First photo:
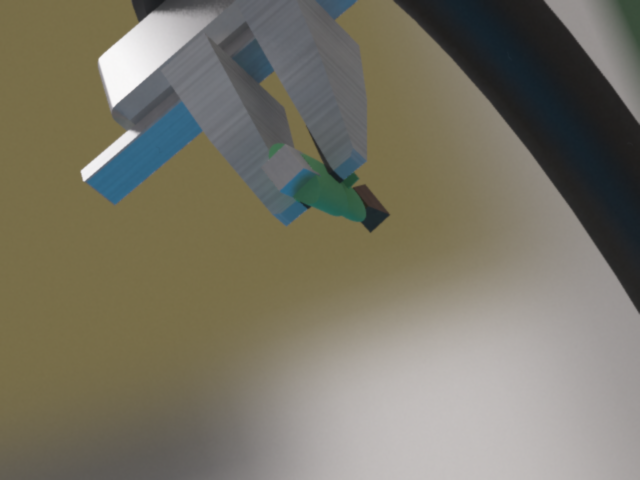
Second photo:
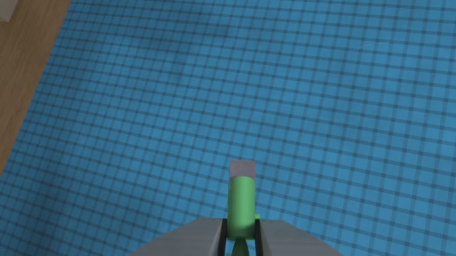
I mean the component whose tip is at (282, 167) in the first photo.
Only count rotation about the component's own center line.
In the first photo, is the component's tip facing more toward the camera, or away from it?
toward
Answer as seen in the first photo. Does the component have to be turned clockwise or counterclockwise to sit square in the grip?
clockwise
